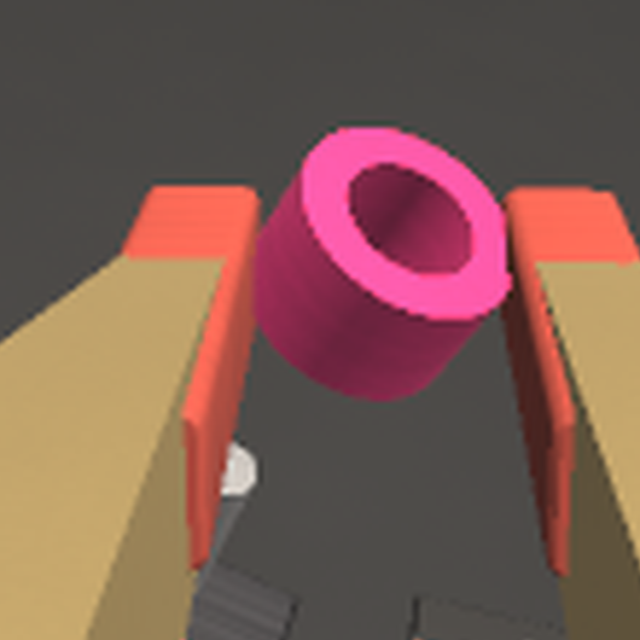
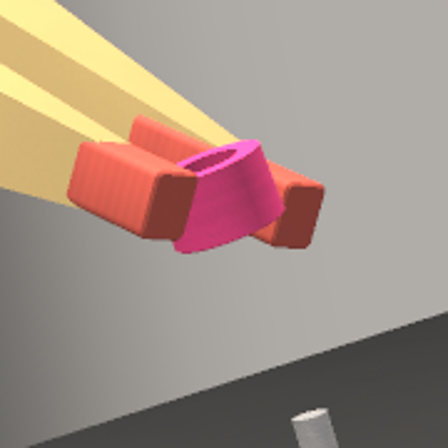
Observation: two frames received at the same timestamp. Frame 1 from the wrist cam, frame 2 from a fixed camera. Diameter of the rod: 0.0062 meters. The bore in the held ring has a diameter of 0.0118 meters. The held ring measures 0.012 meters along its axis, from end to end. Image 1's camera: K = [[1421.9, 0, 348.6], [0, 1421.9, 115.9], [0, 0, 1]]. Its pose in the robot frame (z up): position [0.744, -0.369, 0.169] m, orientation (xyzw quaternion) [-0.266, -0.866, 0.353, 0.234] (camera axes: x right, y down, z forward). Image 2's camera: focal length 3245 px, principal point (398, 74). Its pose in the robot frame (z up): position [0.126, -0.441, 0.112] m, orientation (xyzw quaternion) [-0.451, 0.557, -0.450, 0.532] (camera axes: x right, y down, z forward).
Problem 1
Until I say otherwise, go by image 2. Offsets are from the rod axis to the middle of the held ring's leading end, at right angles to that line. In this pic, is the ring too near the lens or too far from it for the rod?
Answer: Too far
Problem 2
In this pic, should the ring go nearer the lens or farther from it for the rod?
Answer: Nearer
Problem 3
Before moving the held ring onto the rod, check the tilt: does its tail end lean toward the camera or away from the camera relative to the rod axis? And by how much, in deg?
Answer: 5 deg toward
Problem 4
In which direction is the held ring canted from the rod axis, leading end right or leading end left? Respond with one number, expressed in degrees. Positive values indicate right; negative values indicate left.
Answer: 5
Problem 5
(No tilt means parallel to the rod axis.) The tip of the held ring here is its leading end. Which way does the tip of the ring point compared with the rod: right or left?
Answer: Right
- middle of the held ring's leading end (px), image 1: (347, 304)
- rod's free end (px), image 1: (228, 469)
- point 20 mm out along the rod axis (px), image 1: (283, 357)
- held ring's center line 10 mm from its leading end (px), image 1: (398, 235)
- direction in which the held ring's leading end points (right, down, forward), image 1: [-0.43, 0.66, 0.62]
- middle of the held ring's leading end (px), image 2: (230, 230)
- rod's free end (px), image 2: (309, 415)
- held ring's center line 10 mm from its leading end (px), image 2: (209, 176)
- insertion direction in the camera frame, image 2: [0.27, 0.96, 0.09]
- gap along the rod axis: 34.0 mm
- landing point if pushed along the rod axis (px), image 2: (285, 420)
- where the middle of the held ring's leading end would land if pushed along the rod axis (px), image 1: (243, 505)
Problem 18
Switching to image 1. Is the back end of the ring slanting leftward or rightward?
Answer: It slants rightward.
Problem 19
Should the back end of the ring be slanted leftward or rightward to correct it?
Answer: It should be slanted leftward.
